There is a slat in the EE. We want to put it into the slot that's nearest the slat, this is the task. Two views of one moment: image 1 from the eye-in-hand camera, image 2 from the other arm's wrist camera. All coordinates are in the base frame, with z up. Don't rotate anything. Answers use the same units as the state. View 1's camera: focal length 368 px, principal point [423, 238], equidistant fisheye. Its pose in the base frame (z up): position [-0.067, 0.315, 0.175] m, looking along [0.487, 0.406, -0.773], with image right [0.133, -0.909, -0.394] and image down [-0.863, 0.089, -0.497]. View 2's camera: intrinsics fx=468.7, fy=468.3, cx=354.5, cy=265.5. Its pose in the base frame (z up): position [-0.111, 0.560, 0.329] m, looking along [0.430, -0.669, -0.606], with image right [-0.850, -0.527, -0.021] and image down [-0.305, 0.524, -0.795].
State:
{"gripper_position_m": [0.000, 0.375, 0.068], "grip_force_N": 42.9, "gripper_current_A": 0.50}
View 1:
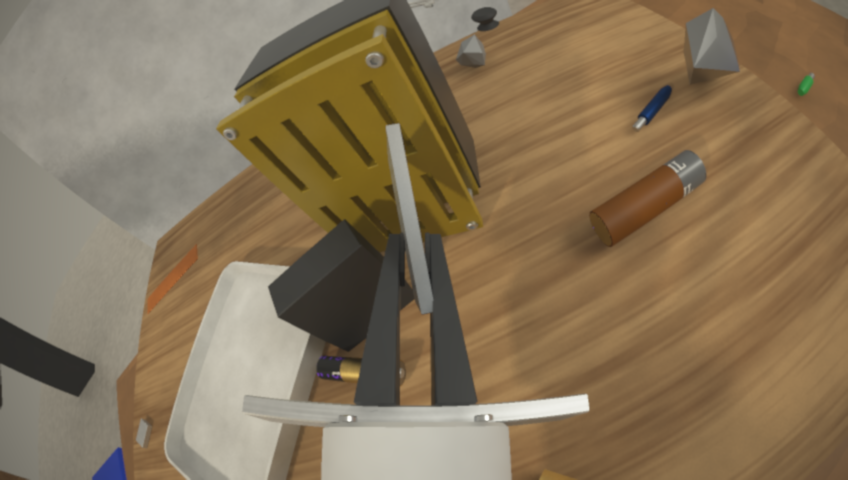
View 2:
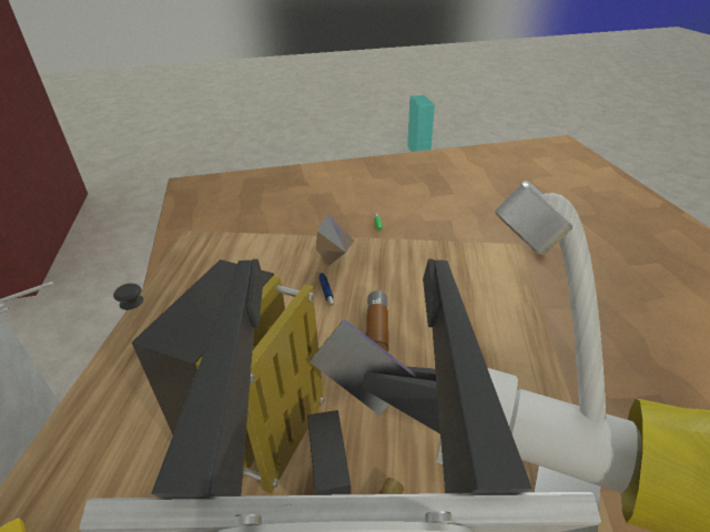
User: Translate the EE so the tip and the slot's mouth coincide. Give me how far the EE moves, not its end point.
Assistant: [0.013, 0.003, 0.001]
